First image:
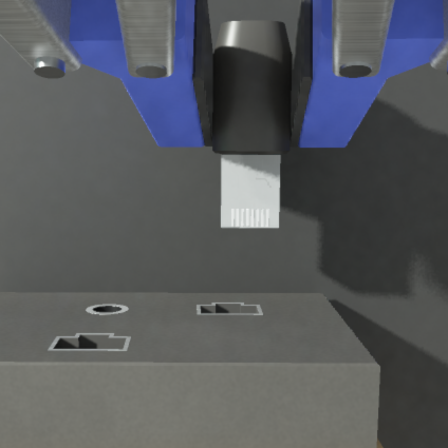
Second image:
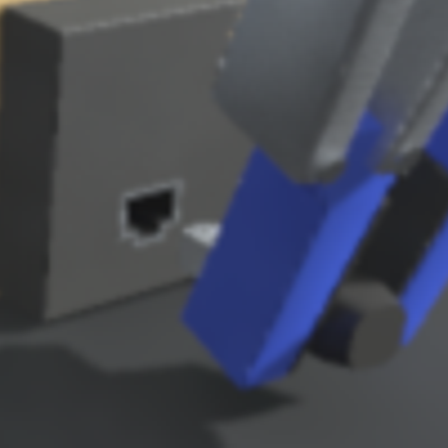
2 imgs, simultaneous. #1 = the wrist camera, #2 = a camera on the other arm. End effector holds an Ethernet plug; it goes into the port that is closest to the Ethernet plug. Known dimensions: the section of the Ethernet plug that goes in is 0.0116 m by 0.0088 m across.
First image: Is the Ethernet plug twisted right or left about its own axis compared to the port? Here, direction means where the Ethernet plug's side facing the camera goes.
Left
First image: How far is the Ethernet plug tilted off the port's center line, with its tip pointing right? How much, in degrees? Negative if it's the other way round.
0.0
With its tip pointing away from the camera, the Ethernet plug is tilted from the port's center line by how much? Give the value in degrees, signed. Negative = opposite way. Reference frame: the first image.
0.0
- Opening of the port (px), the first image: (229, 309)
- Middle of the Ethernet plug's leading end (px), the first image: (249, 226)
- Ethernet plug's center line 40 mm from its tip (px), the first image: (252, 25)
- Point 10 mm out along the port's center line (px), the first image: (229, 263)
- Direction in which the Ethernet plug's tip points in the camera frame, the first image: [0.00, 0.99, 0.16]
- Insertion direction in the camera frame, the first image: [0.00, 0.99, 0.16]
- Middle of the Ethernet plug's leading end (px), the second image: (203, 242)
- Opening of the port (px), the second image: (150, 209)
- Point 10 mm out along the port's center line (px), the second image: (188, 229)
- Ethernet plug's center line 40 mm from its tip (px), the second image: (378, 336)
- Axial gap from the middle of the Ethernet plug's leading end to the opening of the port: 18.0 mm
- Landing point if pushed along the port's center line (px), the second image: (134, 205)
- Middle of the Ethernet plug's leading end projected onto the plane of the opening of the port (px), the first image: (248, 311)
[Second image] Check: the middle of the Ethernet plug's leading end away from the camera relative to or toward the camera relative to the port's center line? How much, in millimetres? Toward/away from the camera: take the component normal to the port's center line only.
Toward, 4.2 mm
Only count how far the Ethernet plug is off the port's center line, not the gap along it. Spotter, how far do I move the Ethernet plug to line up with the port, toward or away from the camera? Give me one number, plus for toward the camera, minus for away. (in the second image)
-4.2 mm
